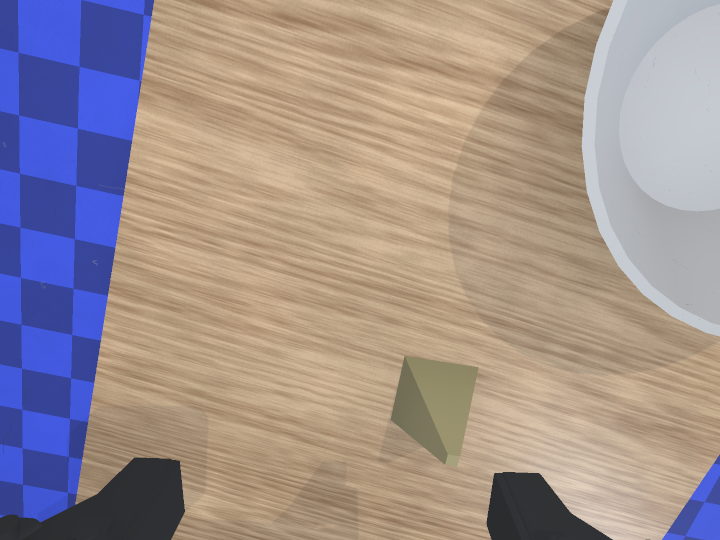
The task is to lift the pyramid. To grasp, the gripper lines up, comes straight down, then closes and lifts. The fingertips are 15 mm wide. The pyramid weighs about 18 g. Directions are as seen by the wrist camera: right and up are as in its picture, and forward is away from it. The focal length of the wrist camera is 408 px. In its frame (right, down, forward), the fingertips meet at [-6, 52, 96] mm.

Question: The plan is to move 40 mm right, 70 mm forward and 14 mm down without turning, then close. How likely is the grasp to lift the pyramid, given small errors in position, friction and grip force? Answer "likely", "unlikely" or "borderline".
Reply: likely
